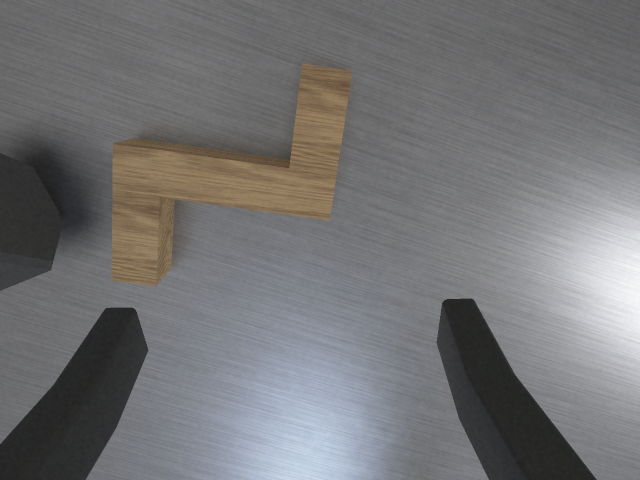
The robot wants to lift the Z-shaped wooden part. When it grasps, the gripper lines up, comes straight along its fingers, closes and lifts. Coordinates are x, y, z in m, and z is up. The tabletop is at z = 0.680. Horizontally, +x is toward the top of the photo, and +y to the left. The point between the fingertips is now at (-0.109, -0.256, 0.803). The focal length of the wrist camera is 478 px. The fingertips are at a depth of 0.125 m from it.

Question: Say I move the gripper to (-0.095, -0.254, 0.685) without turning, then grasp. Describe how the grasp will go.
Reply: A finger hits the Z-shaped wooden part on the way in.

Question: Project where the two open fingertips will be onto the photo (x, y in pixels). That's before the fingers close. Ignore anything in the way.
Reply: (221, 187) and (379, 183)
